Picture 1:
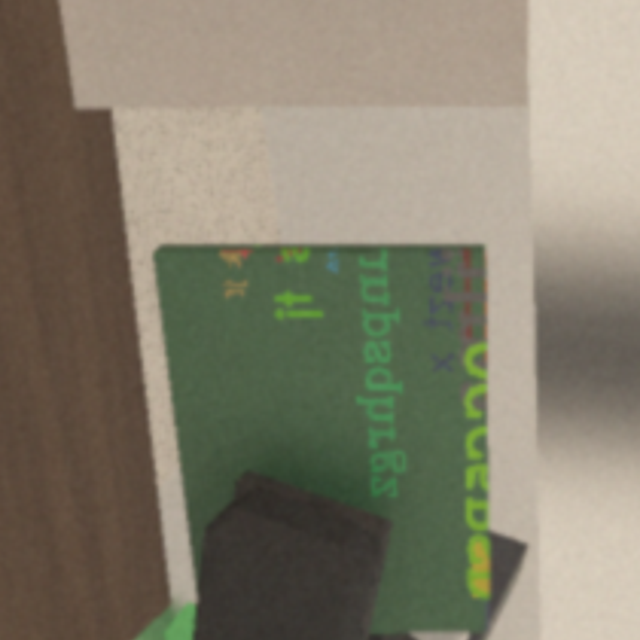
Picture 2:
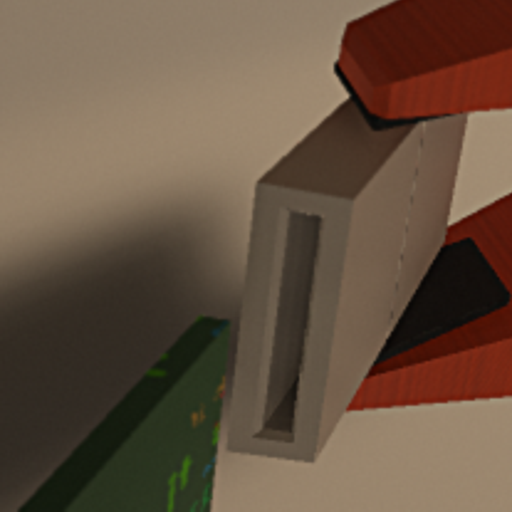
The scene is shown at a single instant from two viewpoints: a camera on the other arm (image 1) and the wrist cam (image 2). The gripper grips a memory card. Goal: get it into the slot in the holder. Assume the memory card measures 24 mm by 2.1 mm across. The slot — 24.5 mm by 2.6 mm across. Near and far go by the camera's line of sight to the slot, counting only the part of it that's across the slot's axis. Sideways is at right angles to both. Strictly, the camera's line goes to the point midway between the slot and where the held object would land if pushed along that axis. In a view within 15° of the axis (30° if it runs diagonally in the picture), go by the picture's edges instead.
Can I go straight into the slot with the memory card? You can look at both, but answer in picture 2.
Yes. It's lined up and straight, so slide it straight in.
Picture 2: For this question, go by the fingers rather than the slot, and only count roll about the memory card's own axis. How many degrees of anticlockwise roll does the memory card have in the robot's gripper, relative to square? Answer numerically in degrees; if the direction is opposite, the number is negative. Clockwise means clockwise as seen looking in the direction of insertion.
-16
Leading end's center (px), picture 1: (321, 246)
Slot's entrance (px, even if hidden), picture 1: (310, 100)
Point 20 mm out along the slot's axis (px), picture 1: (328, 377)
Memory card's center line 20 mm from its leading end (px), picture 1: (338, 498)
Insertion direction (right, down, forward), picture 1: [0.00, -0.90, -0.44]
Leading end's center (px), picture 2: (204, 443)
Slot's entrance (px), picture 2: (286, 331)
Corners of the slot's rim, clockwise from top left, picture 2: (285, 214), (318, 220), (288, 438), (258, 433)
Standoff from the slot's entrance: 10.0 mm
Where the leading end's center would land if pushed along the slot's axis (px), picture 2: (288, 332)
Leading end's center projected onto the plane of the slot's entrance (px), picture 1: (311, 100)
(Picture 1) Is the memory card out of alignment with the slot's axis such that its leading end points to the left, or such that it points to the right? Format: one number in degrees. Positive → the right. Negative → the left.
0
